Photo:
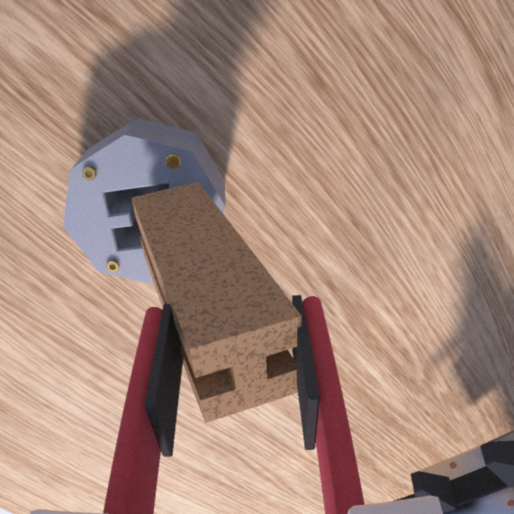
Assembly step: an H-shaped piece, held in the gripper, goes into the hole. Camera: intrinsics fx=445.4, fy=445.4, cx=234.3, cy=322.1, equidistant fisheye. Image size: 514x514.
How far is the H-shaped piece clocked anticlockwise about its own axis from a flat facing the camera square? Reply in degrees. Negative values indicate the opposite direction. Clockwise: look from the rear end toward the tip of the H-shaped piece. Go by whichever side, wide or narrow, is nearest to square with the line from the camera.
-16
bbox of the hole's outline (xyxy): [104, 185, 178, 249]
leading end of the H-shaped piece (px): (170, 219)
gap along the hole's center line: 1.2 cm
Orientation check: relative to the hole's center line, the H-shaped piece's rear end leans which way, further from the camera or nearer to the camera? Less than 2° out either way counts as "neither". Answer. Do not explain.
nearer
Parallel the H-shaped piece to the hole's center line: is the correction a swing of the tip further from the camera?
no
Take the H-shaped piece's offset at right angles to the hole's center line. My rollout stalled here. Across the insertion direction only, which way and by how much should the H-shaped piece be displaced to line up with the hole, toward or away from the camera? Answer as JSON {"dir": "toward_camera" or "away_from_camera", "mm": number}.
{"dir": "away_from_camera", "mm": 9}
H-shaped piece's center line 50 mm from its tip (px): (203, 283)
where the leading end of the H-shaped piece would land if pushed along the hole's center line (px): (172, 208)
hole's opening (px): (141, 218)
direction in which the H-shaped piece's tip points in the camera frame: [-0.33, -0.59, 0.74]
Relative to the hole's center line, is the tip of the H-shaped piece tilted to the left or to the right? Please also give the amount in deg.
left, 17°
